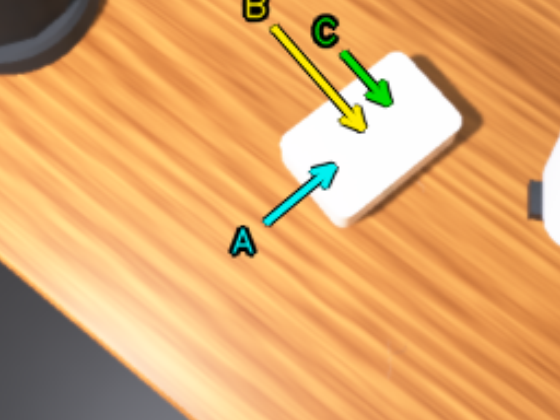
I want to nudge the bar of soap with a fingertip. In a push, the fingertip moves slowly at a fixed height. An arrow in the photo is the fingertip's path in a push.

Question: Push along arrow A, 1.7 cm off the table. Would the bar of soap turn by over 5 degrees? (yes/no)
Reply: no
